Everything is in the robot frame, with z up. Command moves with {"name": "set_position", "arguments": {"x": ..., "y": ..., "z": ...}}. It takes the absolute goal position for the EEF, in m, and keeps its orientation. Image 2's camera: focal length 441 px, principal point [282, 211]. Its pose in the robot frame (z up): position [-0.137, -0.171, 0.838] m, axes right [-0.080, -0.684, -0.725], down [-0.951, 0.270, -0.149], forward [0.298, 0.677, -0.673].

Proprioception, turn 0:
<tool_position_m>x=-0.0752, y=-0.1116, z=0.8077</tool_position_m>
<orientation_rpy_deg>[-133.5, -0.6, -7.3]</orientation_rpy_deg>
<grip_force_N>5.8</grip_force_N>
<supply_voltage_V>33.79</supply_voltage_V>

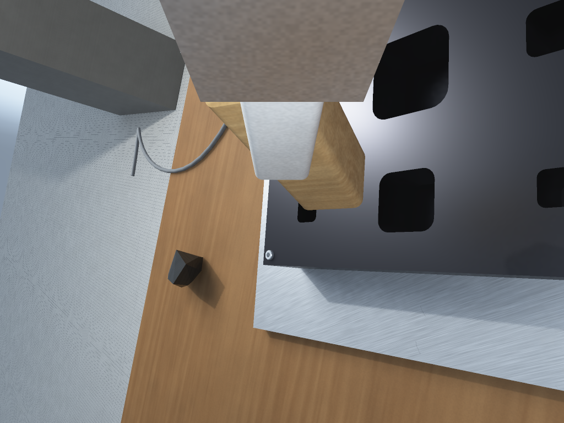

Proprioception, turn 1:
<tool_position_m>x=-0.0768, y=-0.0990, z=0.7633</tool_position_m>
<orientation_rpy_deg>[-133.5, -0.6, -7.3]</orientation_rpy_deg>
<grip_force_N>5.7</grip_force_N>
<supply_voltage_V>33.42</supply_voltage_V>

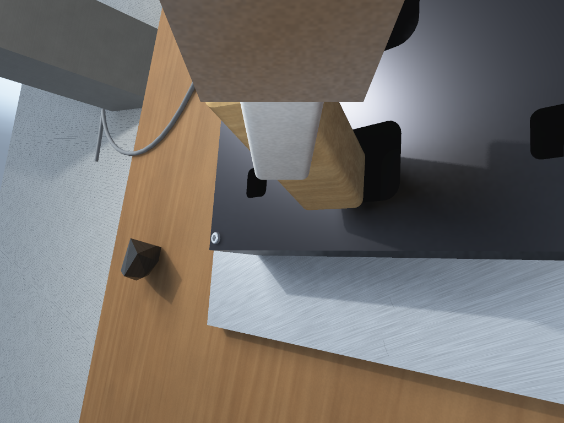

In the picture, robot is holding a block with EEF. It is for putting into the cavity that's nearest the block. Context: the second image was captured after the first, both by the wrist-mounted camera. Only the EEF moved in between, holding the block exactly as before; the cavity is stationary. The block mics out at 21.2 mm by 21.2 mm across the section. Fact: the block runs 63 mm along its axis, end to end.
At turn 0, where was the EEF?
x=-0.0752, y=-0.1116, z=0.8077
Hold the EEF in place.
{"name": "set_position", "arguments": {"x": -0.0768, "y": -0.0990, "z": 0.7633}}
